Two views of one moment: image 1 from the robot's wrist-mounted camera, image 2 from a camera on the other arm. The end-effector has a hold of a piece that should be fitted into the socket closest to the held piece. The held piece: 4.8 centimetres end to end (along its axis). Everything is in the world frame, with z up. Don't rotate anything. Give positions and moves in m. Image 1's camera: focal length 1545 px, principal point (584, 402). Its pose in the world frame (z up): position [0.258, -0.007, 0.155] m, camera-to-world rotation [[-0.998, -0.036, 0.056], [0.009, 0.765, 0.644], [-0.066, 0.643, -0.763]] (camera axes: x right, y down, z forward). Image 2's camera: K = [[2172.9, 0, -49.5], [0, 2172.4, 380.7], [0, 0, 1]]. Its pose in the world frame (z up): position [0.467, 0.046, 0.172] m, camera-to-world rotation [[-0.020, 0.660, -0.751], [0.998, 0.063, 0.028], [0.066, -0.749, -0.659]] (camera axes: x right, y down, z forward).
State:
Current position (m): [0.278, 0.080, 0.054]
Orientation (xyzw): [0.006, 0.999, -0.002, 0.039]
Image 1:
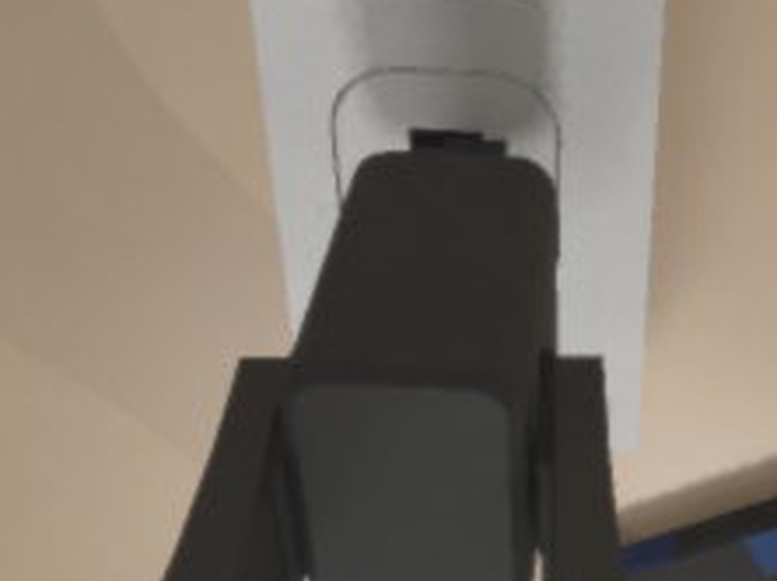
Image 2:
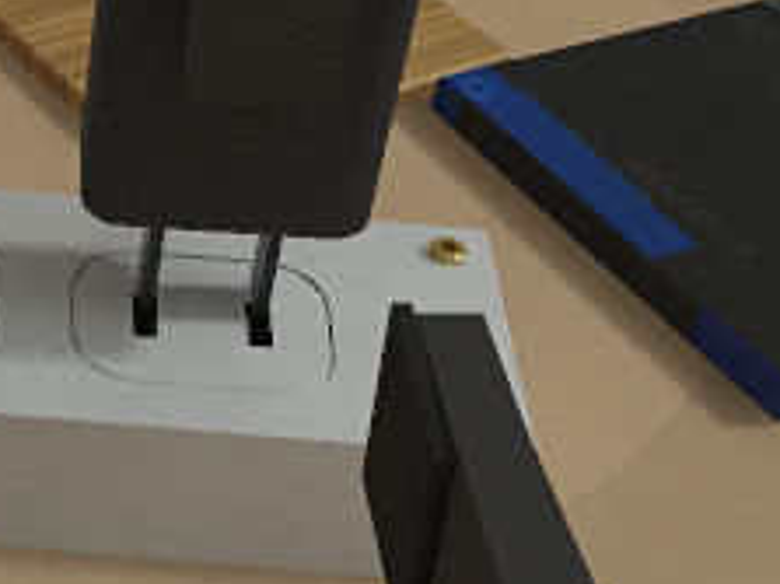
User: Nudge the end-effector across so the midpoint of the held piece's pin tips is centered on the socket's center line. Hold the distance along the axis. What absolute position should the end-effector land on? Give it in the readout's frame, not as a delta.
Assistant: [0.281, 0.080, 0.054]
